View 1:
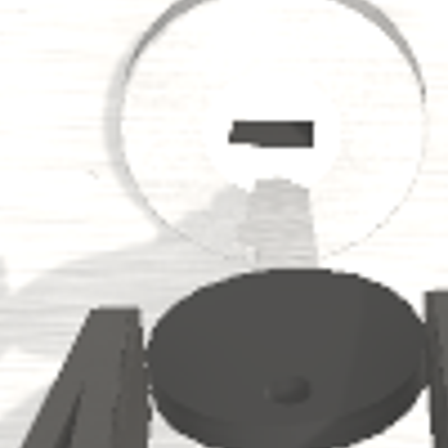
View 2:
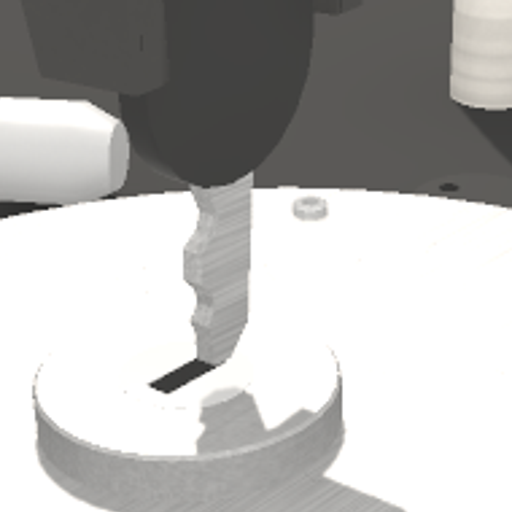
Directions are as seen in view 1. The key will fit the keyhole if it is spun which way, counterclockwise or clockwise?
clockwise

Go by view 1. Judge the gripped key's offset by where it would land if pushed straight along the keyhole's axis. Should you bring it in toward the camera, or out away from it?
In toward the camera

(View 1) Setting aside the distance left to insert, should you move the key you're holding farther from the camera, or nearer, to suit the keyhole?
Nearer

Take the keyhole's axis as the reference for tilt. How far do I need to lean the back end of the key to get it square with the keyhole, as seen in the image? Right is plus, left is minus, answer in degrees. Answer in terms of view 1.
-5°

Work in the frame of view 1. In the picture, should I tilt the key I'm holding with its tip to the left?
No
